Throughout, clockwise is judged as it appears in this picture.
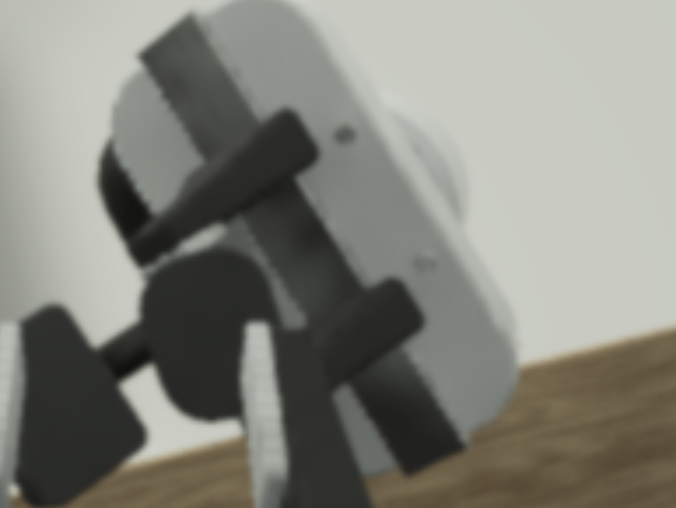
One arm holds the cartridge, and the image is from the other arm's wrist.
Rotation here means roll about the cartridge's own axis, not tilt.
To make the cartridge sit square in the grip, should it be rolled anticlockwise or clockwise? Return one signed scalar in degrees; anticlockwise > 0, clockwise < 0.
15

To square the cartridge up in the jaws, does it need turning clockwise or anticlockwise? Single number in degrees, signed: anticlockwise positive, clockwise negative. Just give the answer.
15
